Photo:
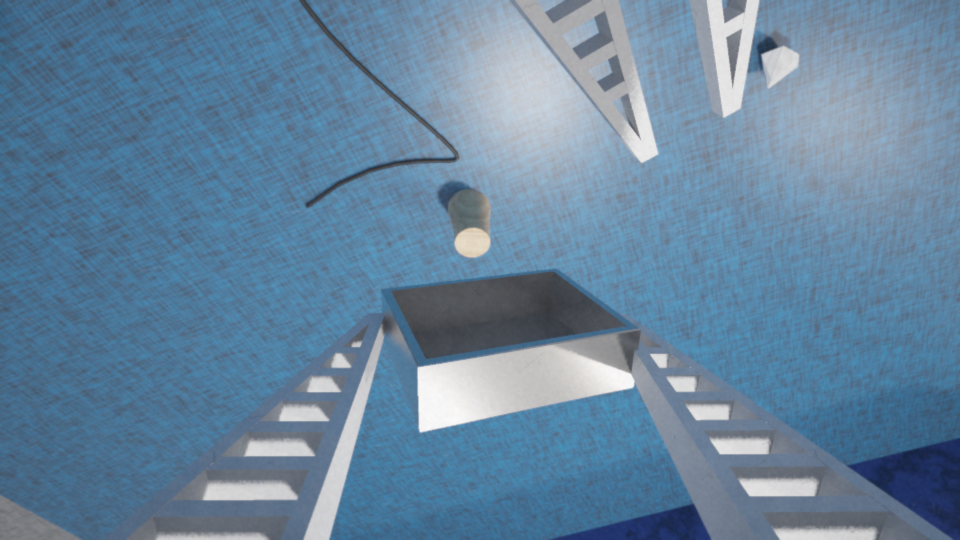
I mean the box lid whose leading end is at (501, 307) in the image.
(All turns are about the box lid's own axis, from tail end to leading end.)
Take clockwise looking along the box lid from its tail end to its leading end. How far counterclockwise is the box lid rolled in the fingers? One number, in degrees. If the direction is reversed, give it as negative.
-18.4

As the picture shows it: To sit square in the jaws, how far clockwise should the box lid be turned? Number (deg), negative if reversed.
18.4

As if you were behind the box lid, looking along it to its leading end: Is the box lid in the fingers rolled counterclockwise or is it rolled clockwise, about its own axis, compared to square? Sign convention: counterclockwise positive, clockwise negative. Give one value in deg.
-18.4

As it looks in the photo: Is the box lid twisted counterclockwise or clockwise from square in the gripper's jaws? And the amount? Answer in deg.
18.4 degrees counterclockwise
